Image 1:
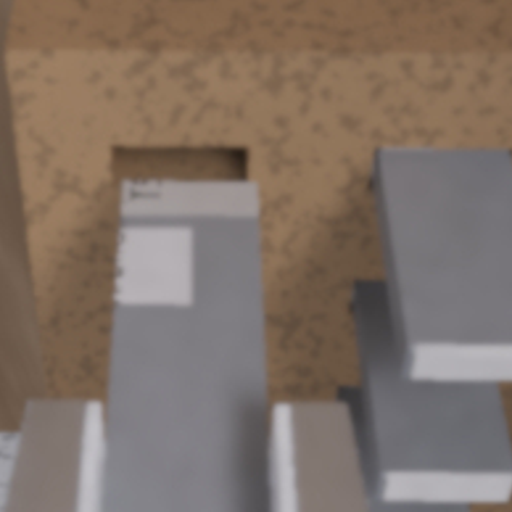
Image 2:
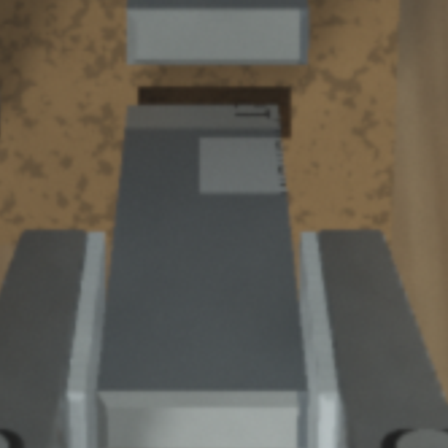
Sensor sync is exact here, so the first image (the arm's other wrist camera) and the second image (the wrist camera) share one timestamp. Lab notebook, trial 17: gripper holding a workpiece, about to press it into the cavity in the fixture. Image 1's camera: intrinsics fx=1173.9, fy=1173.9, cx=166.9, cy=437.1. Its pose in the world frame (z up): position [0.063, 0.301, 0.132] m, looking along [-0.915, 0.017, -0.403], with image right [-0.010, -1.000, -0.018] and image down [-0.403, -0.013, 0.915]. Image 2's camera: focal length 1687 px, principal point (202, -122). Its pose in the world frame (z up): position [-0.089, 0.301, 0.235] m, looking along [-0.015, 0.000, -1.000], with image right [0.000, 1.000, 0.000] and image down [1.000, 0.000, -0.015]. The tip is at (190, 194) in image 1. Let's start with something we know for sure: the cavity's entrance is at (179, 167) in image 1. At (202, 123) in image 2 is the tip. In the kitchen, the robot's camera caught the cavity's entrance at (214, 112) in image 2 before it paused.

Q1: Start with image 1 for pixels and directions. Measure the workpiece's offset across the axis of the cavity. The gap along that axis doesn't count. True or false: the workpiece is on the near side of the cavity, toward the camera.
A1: False

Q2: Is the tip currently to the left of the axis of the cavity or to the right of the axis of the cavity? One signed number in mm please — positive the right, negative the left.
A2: 1.4

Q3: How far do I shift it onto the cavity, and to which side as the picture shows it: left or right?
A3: 1.4 mm to the left

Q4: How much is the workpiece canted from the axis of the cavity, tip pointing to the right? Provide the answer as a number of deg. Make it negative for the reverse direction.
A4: 0

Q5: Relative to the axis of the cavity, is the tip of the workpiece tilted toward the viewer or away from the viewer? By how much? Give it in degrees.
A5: 0°
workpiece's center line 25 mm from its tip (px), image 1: (188, 330)
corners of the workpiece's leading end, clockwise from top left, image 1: (131, 182), (249, 183), (248, 206), (131, 205)
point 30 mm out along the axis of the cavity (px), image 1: (176, 326)
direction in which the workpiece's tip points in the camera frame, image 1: [0.02, -0.77, 0.64]
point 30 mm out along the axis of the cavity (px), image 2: (216, 232)
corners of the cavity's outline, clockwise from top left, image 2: (136, 86), (292, 86), (291, 138), (137, 138)
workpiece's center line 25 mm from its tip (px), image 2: (202, 225)
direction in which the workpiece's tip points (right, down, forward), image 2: [0.00, -0.27, 0.96]
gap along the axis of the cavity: 4.8 mm
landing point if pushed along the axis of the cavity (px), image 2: (202, 107)
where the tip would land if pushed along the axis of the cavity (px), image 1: (190, 171)

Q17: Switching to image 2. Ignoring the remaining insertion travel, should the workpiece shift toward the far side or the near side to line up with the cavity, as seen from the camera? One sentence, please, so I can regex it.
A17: It should shift toward the far side.

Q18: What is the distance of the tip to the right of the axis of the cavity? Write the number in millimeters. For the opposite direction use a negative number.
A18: -1.4

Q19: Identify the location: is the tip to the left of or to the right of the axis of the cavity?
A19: left
